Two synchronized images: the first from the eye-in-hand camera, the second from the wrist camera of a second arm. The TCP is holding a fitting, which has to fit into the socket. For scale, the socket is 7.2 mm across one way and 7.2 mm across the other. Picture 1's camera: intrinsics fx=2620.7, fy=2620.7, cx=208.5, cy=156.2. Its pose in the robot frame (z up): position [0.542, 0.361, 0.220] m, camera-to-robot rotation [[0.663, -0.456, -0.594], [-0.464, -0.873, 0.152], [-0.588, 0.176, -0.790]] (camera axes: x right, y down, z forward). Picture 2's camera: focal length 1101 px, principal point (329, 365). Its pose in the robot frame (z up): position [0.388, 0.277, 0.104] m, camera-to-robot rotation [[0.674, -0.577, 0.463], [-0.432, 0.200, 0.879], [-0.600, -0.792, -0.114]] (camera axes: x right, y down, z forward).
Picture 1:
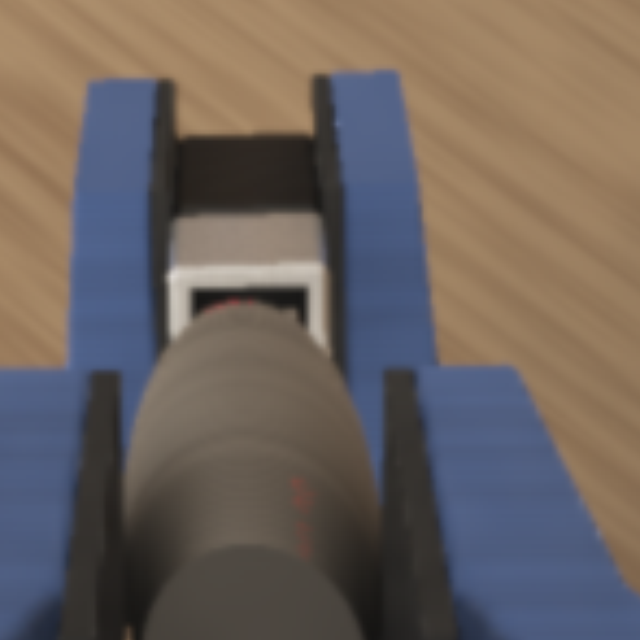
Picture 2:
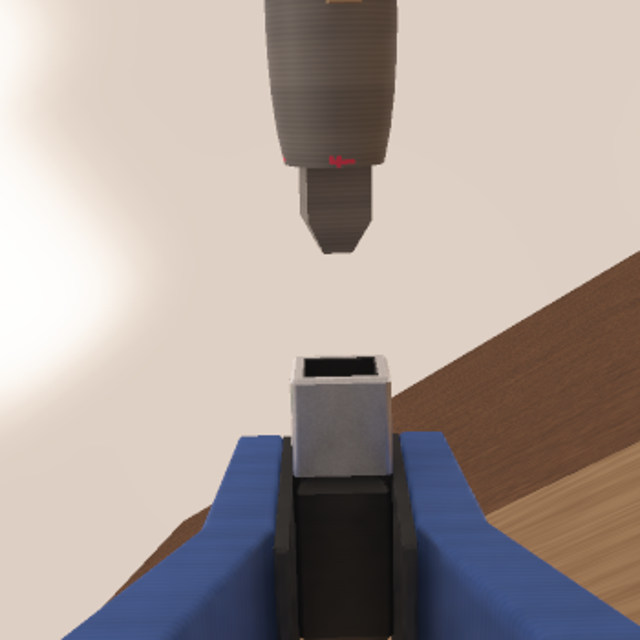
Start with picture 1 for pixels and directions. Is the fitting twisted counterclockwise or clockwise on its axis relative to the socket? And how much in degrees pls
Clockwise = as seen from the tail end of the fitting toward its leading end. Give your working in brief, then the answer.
Across its leading end, its midline runs from (223, 350) to (273, 342)
Matched to the socket, that would run from (223, 347) to (273, 345)
So it's rolled about 8° counterclockwise
Answer: 8° counterclockwise

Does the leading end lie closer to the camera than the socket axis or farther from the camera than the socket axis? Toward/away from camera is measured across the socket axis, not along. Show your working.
Picture 1: leading end at (248, 346), socket at (250, 342)
Picture 2: leading end at (336, 251), socket at (339, 366)
Let g be the gap along the axis, d the offset away from picture 1's camera, and s the offset to the right in picture 1
s ≈ -0.1 mm
In picture 1 it looks 0.3 mm out along the axis: 0.37 g + 0.93 d = 0.3
In picture 2 it looks 11.9 mm out along the axis: 0.97 g - 0.26 d = 11.9
Solving: g = 11.2 mm, d = -4.1 mm
Answer: closer

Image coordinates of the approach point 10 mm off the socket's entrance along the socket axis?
(251, 405)

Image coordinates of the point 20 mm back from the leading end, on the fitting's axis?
(251, 493)

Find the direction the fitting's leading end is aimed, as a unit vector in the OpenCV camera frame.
[0.01, -0.31, 0.95]

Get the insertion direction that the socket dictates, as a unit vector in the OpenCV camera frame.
[0.01, -0.31, 0.95]

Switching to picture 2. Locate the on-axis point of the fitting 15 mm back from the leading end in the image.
(332, 101)

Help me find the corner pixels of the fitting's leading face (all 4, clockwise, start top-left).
(320, 249), (348, 248), (352, 252), (324, 254)

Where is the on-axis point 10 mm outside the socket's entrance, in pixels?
(337, 269)

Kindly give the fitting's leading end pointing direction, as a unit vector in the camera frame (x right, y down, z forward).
[0.02, 0.97, 0.26]

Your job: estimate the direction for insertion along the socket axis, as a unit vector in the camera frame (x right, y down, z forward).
[0.02, 0.97, 0.26]

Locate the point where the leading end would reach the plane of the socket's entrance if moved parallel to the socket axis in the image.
(338, 356)

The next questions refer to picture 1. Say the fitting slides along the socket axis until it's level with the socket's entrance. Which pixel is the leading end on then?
(247, 279)
